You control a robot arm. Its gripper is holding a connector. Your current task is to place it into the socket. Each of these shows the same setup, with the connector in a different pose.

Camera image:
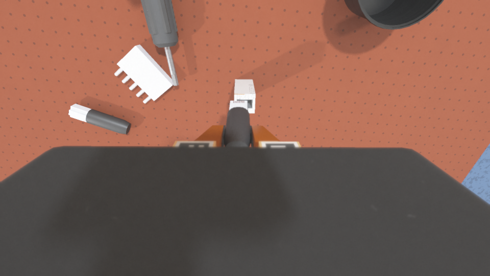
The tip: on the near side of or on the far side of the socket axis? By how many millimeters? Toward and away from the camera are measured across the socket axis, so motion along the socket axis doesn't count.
Near side, 5.2 mm
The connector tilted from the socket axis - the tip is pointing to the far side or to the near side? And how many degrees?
Near side, 5°
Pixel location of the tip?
x=238, y=104
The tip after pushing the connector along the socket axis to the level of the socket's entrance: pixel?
x=238, y=97

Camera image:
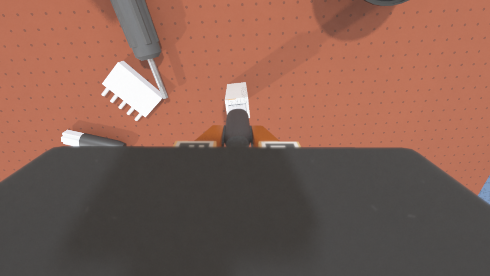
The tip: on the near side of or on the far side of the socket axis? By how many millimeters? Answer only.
0.0 mm
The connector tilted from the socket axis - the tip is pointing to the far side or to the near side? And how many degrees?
0°
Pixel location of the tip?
x=237, y=109
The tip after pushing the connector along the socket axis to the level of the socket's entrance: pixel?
x=237, y=109

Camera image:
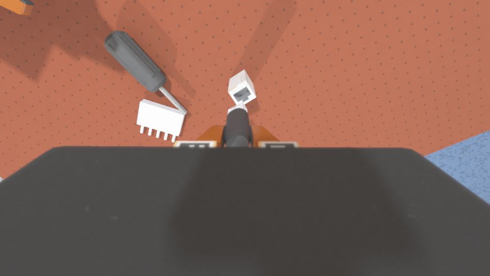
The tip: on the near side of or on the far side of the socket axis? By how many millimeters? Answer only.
Far side, 5.0 mm
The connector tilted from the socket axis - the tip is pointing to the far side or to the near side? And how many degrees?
0°
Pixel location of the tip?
x=237, y=109
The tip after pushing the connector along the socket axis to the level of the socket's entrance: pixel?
x=237, y=100

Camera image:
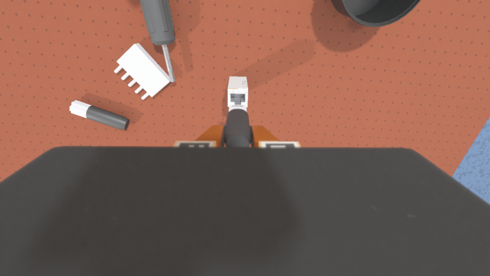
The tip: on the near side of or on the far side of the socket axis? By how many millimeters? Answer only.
0.0 mm
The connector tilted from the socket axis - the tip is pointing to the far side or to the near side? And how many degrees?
0°
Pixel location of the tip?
x=237, y=109
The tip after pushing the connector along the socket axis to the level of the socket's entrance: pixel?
x=237, y=97

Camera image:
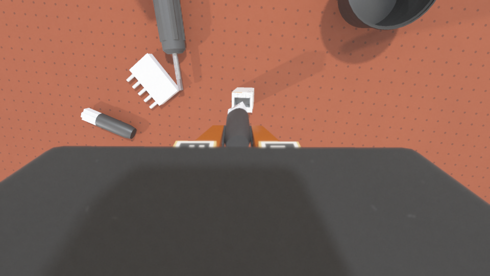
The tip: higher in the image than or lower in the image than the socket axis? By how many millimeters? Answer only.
Lower, 2.2 mm
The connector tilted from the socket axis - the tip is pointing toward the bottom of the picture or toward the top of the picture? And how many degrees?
Up, 10°
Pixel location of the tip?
x=237, y=109
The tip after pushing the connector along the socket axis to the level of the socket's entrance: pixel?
x=239, y=105

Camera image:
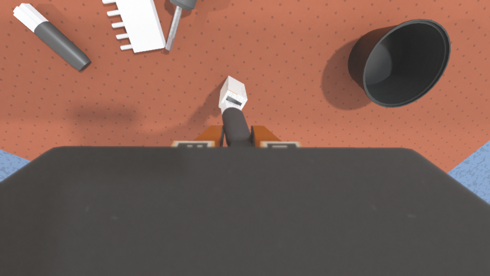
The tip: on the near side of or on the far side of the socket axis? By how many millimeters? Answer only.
Near side, 1.6 mm
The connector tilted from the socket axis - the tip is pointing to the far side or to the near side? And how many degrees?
Near side, 3°
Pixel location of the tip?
x=230, y=106
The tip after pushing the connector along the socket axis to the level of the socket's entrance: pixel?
x=230, y=101

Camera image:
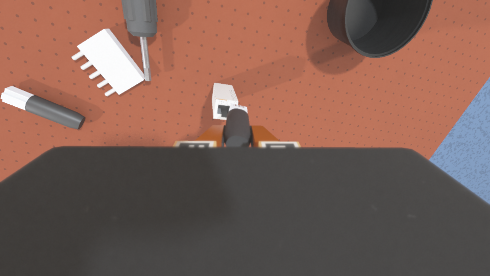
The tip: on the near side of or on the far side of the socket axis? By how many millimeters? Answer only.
Near side, 0.8 mm
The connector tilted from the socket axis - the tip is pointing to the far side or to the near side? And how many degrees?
Far side, 3°
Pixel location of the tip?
x=237, y=109
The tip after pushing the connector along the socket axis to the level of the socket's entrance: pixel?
x=236, y=106

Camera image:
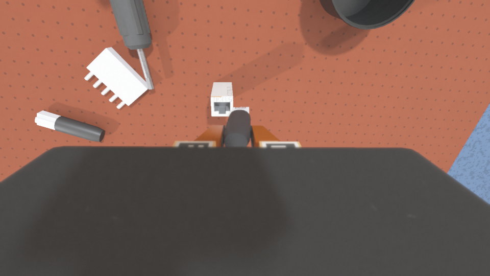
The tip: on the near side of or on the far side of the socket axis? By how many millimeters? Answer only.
Far side, 0.9 mm
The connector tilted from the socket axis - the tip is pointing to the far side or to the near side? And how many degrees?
Far side, 4°
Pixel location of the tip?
x=240, y=111
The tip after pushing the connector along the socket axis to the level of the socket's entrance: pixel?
x=240, y=106
